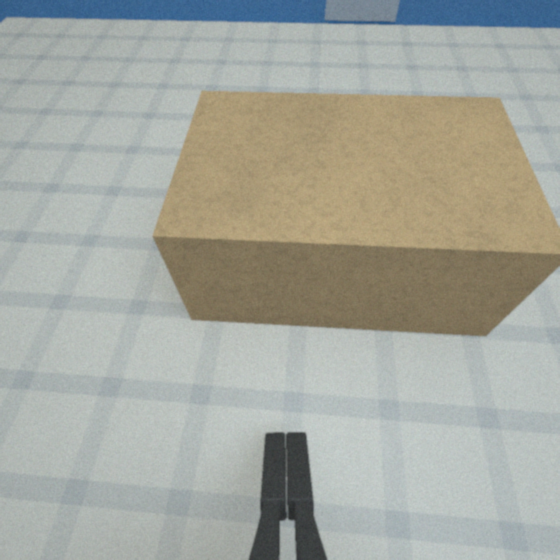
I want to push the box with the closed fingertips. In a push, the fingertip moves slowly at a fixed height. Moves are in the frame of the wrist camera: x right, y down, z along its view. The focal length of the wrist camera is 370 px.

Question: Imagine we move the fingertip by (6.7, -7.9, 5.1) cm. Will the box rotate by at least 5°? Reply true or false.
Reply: true

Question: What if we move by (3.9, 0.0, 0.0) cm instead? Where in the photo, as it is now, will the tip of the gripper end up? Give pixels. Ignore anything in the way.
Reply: (381, 440)

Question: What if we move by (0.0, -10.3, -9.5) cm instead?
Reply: (295, 33)
